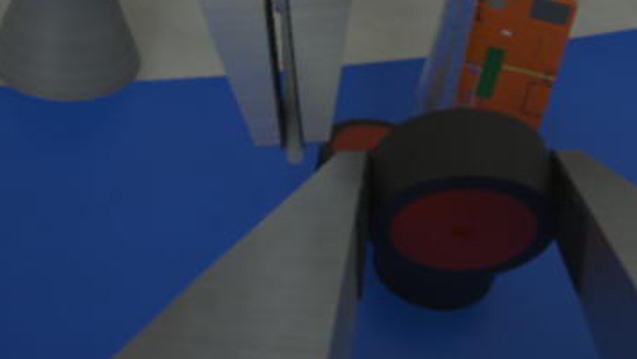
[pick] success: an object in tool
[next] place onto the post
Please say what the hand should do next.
Tilt the object's back end 9 deg to the right and 3 deg further from the camera, pivoting on its leading end. Move the object 34.3 mm to the left and 3.5 mm further from the camera. Then push it straight on.
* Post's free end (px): (294, 158)
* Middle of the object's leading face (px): (460, 164)
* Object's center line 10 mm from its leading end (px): (462, 203)
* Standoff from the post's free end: 10.7 mm
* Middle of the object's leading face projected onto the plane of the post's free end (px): (450, 126)
